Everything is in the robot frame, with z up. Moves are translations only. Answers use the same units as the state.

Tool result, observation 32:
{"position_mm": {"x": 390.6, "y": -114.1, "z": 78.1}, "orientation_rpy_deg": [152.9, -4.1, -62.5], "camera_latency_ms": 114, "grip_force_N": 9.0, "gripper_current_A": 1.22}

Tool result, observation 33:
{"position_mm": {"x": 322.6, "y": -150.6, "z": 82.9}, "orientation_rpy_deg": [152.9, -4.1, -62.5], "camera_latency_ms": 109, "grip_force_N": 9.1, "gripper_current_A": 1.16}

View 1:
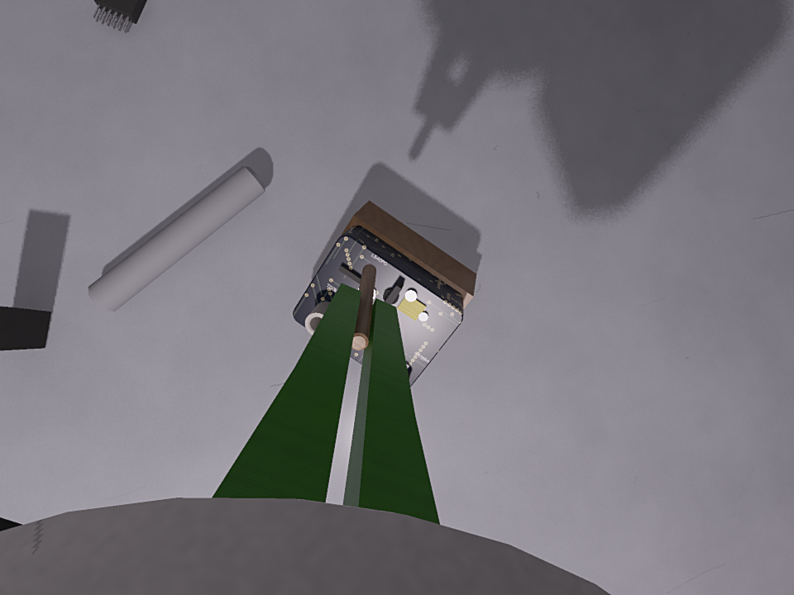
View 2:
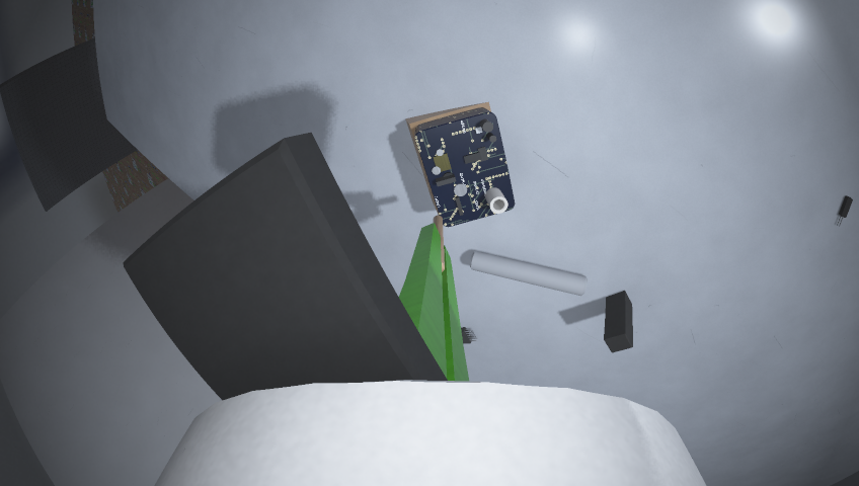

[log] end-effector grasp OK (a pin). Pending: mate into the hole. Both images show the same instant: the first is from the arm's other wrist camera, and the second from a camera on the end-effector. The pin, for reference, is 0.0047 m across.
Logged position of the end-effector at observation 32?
{"x": 390.6, "y": -114.1, "z": 78.1}
